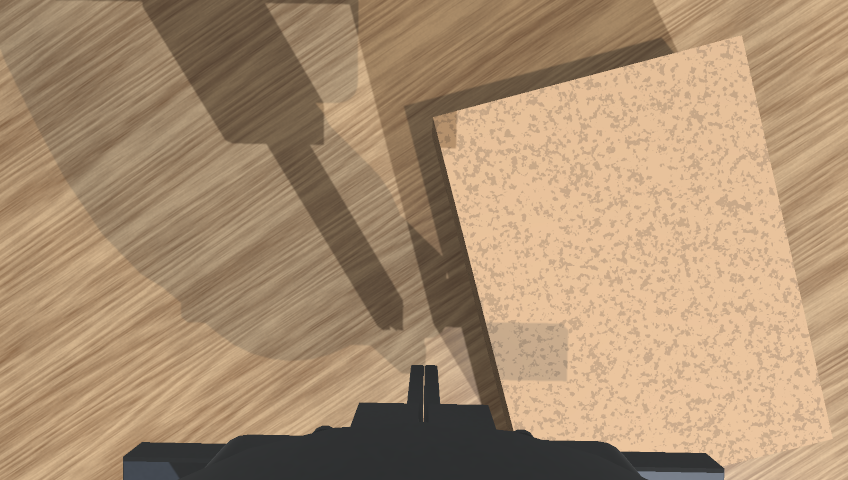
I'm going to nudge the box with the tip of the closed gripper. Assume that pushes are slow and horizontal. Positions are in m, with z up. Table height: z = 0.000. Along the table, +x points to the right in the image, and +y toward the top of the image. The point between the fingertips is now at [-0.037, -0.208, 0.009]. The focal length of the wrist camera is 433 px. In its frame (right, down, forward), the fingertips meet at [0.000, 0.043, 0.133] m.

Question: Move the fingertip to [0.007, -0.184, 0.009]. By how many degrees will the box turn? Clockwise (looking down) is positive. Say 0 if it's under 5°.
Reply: 0

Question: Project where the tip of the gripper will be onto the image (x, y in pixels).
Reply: [566, 301]

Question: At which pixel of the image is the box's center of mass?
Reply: [615, 274]

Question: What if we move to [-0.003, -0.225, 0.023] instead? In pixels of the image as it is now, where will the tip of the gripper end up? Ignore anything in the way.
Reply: [544, 458]

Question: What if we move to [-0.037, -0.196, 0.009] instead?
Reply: [424, 343]

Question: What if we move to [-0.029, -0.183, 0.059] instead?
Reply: [465, 346]

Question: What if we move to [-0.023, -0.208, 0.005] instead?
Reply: [468, 374]

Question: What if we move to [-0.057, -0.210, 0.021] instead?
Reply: [349, 403]
